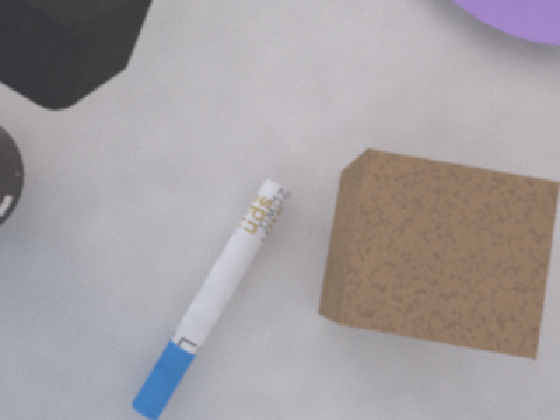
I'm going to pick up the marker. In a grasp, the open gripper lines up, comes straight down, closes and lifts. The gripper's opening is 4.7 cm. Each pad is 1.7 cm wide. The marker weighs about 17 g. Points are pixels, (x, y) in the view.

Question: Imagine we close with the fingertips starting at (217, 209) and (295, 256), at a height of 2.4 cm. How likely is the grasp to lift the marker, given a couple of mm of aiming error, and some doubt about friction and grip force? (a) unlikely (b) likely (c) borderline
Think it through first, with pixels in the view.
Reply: Way in: clear.
Between the pads: nothing. They close 0.8 cm short of it.
Answer: a
